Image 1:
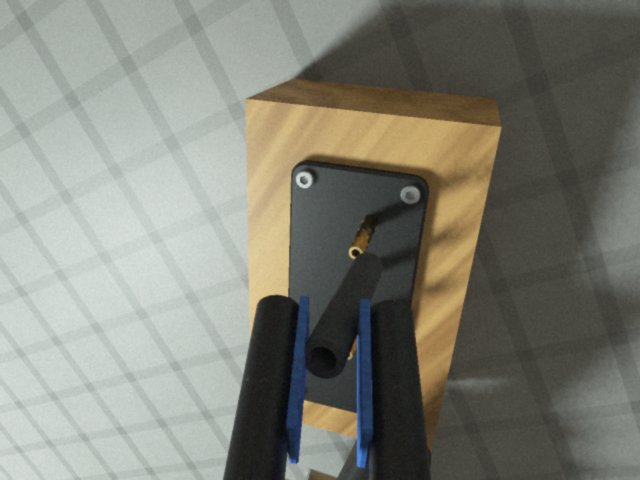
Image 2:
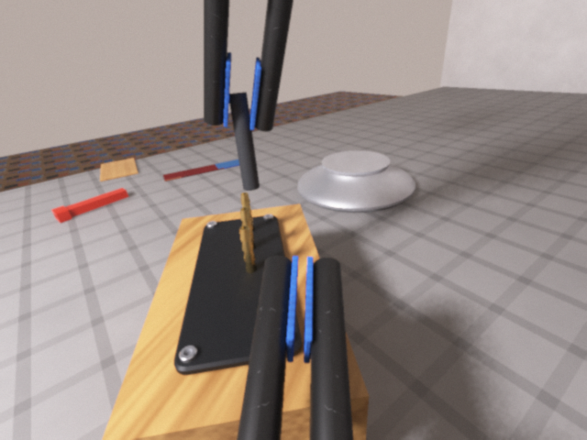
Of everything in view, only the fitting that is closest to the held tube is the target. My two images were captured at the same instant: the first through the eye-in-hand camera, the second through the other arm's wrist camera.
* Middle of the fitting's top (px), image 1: (355, 253)
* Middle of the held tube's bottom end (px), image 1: (367, 266)
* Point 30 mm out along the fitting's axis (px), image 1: (328, 309)
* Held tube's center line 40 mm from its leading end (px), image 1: (332, 339)
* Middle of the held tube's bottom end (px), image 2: (251, 188)
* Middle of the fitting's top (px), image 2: (244, 193)
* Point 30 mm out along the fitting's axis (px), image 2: (235, 139)
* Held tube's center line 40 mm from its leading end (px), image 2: (239, 110)
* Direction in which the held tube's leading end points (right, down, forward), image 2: [0.09, 0.91, 0.40]
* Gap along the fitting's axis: 3.5 mm
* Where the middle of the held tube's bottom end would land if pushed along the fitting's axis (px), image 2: (252, 194)
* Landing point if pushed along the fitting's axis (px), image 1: (370, 260)

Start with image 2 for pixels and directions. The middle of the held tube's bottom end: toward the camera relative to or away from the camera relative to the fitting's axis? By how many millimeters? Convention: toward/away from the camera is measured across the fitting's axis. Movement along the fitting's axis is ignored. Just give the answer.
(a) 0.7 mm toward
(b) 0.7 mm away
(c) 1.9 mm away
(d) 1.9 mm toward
d

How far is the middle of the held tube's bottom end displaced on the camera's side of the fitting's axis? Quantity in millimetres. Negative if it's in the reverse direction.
1.9

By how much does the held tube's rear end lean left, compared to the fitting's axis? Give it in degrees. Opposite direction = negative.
0

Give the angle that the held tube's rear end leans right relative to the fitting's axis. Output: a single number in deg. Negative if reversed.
0

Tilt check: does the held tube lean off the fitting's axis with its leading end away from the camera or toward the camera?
Toward
